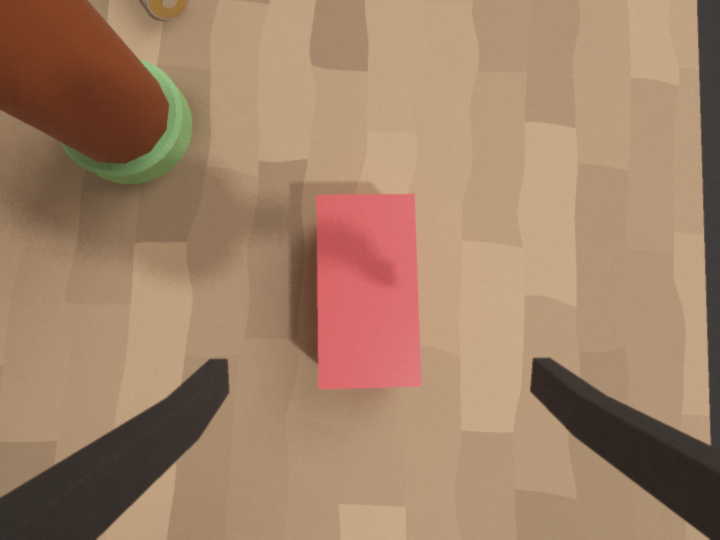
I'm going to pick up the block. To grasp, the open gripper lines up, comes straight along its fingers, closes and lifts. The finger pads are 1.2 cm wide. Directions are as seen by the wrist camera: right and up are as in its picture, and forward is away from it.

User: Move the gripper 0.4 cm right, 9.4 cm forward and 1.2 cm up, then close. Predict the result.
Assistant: The fingers miss it, and close on air.

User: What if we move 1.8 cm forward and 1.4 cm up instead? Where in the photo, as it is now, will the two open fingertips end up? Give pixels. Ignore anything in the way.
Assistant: [245, 324] and [509, 324]

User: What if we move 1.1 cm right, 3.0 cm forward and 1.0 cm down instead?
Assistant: [281, 379] and [524, 378]

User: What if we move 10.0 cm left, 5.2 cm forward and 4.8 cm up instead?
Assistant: [49, 241] and [266, 242]

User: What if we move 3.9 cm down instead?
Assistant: [228, 497] and [531, 494]
